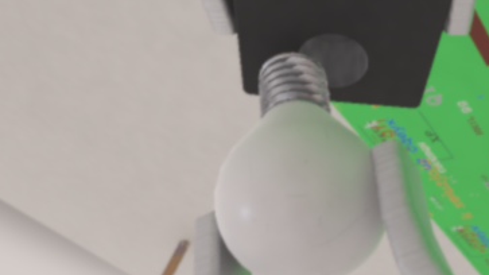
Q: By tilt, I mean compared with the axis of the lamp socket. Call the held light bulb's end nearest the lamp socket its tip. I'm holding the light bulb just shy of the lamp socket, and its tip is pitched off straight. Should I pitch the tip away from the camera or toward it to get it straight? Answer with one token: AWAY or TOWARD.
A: TOWARD
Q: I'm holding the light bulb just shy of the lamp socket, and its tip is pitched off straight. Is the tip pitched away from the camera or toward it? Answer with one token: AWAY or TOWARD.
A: AWAY
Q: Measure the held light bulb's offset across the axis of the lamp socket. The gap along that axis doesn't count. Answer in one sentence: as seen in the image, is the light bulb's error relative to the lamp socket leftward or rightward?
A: Its error is leftward.
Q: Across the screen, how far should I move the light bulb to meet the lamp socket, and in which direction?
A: 9.9 mm to the right
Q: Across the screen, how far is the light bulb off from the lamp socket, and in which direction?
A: 9.9 mm to the left
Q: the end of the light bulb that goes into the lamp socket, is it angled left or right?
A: left
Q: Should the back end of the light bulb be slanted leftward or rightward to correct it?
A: It should be slanted leftward.
